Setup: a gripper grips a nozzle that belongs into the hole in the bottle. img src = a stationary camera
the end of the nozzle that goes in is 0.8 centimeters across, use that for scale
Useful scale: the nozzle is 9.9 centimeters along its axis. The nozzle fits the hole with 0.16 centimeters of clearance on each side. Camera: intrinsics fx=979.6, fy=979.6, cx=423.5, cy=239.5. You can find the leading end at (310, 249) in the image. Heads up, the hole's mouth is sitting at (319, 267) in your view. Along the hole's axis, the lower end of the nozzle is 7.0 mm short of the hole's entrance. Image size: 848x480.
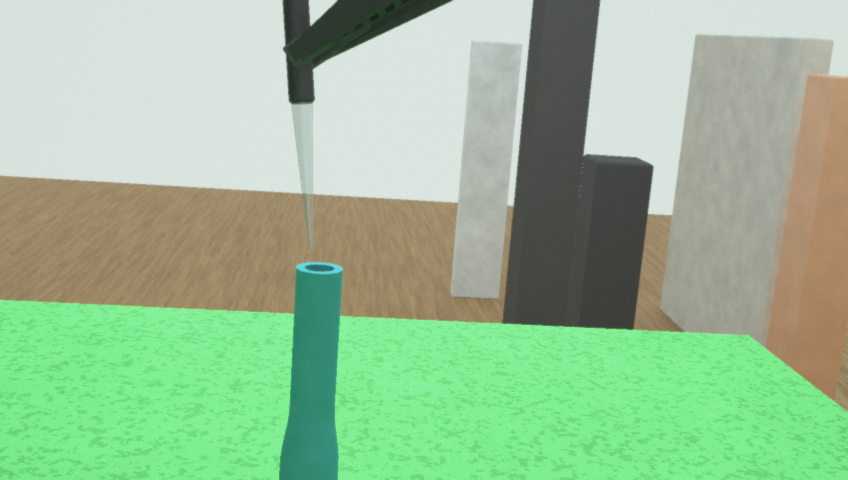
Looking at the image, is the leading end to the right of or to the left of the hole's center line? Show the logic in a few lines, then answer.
Leading end at (310, 249), hole at (319, 267)
Gap along the axis ≈ 7.0 mm
Pushed straight in, it lands at (310, 267)
Its miss has a component of 9.6 px left
Scale that way ≈ 2.67 px/mm
Offset = 9.6 / 2.67 = 3.6 mm
=> left
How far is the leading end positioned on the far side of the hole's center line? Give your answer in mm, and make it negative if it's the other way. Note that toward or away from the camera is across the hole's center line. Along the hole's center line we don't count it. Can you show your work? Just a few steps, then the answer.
Leading end at (310, 249), hole at (319, 267)
Gap along the axis ≈ 7.0 mm
Pushed straight in, it lands at (310, 267)
Its miss has a component of 0.3 px to the far side
Scale that way ≈ 0.65 px/mm
Offset = 0.3 / 0.65 = 0.5 mm
=> 0.5
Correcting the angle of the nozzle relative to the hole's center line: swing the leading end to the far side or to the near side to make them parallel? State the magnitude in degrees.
far side, 10°
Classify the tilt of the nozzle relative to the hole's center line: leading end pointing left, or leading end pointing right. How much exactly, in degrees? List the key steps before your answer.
Leading end at (310, 249)
50 mm back along its center line: (302, 115)
If it were straight, that would be at (317, 115)
The difference has a component of 15.3 px left
At about 2.74 px/mm, that's 15.3 / 2.74 = 5.6 mm
Its upper end leans asin(5.6 / 50) = 6° that way, so its leading end points right
=> right, 6°
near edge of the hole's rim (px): (319, 271)
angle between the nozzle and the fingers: 60°
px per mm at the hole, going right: 2.7
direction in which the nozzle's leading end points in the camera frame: [0.06, 1.00, 0.05]
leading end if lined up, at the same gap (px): (320, 249)
